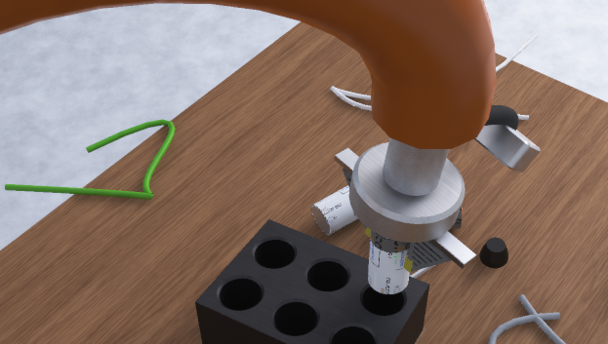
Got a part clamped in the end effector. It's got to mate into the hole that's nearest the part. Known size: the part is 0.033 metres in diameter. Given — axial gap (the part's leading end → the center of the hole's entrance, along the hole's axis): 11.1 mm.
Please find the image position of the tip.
(388, 279)
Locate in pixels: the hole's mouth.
(383, 297)
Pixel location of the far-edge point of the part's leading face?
(389, 264)
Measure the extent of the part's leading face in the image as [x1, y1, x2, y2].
[367, 264, 408, 294]
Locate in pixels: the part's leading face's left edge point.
(367, 277)
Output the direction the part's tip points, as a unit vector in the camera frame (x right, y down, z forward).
[-0.05, 0.70, 0.71]
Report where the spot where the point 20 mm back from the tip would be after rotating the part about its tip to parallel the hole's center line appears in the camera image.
(389, 262)
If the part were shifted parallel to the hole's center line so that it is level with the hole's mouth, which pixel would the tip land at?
(387, 288)
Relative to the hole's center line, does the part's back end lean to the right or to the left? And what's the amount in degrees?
0 deg
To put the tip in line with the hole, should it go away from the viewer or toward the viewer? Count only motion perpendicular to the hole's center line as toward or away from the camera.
Toward
